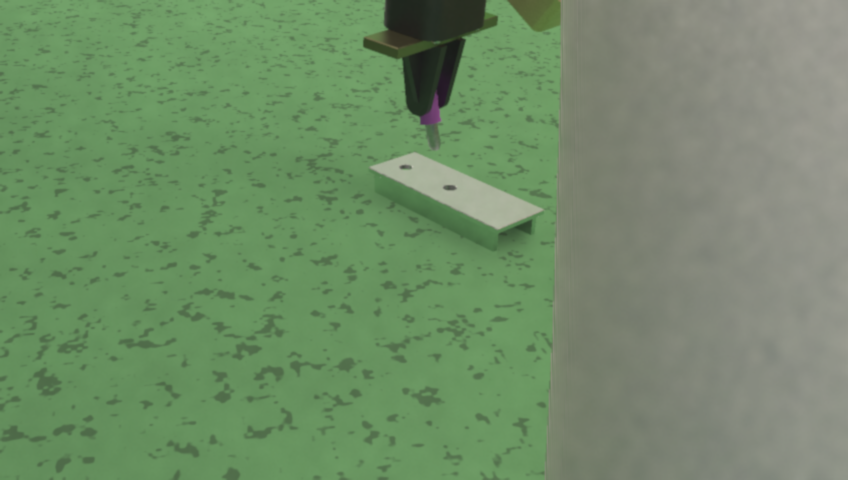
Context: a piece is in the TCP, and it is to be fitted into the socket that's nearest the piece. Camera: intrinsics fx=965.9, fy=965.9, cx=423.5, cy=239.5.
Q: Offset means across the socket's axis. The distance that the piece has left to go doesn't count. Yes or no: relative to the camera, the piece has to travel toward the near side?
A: Yes
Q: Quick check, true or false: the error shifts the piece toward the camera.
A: False
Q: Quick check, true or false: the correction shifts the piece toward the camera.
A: True
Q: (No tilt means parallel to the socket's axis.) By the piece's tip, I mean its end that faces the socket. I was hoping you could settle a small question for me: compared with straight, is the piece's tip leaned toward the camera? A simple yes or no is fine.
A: Yes
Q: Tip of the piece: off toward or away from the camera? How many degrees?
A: Toward, 11°
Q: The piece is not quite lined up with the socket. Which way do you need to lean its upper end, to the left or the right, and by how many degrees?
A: To the right, 12°
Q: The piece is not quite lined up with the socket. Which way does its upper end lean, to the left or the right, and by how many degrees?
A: To the left, 12°
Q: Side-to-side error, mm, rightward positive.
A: -9 mm
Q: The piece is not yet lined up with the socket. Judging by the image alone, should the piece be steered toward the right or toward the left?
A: Toward the right
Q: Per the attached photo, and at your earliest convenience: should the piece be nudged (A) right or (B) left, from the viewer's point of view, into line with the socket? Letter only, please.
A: A
